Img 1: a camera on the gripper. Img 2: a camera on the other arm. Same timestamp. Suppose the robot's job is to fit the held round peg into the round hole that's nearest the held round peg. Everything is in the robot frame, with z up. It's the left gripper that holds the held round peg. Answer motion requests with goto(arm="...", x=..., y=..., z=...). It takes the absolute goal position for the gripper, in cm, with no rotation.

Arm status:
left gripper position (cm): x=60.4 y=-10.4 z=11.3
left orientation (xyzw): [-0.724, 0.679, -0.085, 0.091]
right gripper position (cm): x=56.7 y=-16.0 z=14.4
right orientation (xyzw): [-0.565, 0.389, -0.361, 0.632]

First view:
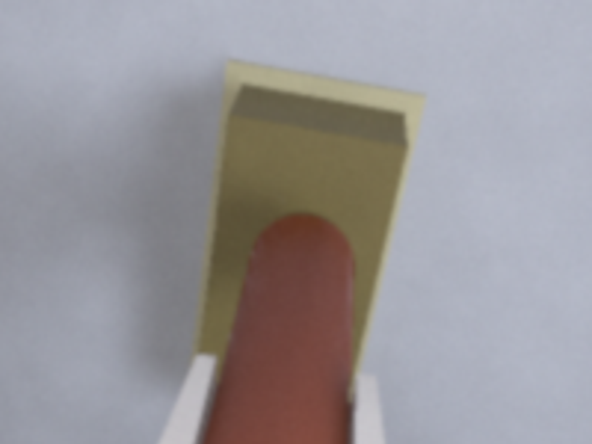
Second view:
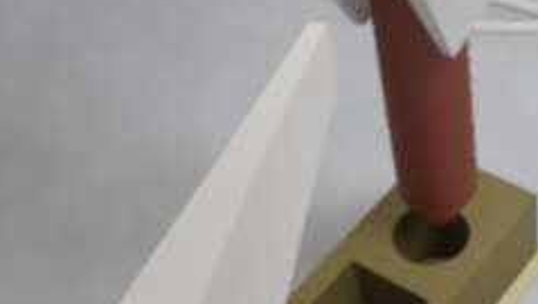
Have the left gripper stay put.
goto(arm="left", x=60.4, y=-10.4, z=11.3)
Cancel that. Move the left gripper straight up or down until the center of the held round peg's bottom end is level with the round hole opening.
goto(arm="left", x=60.4, y=-10.4, z=11.0)
